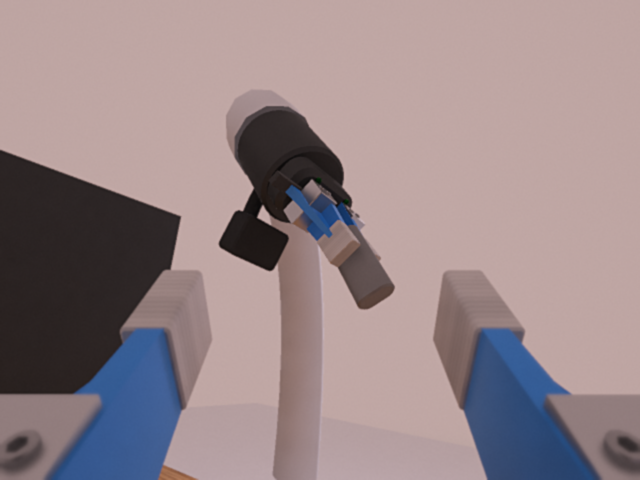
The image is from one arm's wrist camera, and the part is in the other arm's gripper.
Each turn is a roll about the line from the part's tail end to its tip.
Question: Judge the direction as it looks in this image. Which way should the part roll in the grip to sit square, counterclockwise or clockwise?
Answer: Counterclockwise
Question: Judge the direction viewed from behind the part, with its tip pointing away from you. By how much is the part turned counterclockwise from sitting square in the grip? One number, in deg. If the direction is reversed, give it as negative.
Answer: 11
